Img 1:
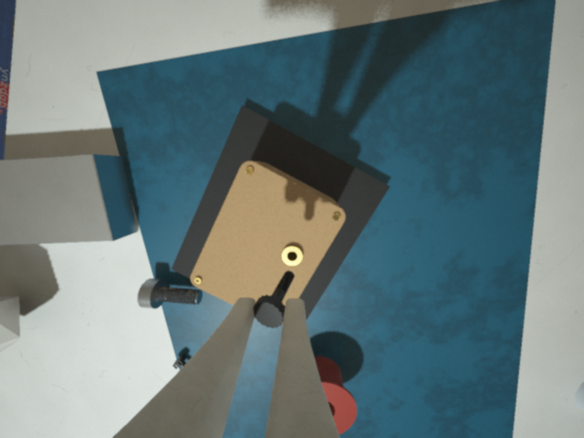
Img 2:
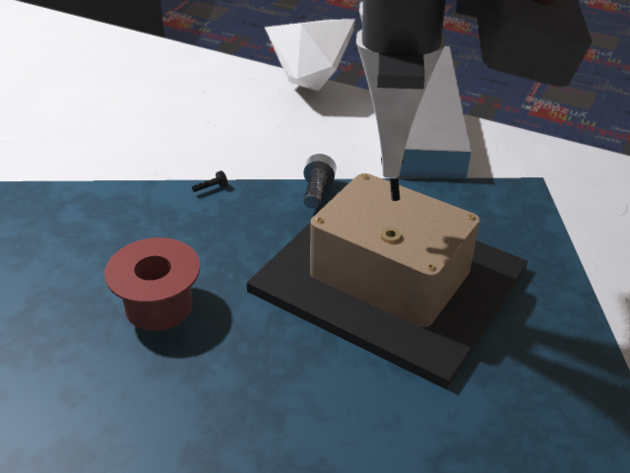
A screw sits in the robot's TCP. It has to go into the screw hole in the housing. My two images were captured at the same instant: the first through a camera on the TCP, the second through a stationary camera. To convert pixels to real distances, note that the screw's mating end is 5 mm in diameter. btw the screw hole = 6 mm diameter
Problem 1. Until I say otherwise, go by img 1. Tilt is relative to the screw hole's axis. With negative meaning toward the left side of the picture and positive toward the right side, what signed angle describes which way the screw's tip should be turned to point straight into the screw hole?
-14.1°

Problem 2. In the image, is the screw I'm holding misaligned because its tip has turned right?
Yes

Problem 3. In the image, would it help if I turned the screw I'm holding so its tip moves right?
No

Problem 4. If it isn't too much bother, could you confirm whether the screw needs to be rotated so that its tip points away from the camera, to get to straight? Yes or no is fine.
Yes

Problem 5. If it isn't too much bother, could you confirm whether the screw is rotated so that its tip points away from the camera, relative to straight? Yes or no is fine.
No

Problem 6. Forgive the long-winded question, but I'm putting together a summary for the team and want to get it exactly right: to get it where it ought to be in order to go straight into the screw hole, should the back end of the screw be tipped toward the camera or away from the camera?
Toward
